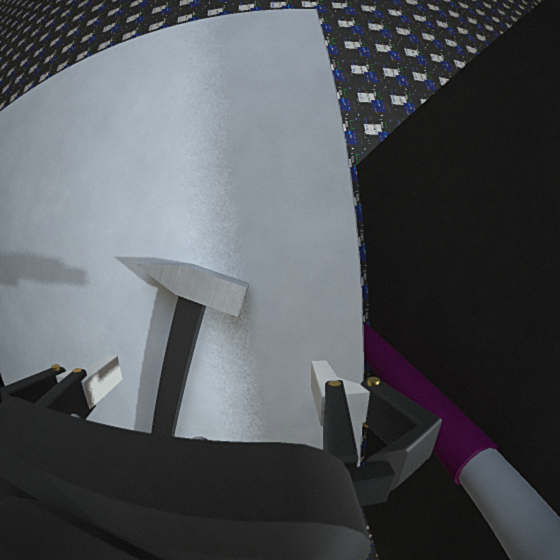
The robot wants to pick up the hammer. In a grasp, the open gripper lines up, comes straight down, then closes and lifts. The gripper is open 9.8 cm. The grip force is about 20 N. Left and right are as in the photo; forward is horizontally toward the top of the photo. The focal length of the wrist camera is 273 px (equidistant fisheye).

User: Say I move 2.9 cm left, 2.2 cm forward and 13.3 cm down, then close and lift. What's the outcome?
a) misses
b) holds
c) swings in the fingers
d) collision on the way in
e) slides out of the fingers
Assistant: b

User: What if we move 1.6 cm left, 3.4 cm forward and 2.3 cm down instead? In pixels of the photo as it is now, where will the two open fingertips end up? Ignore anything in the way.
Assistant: (110, 295) and (276, 294)

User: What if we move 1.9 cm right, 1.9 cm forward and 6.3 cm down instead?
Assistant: (185, 307) and (328, 306)
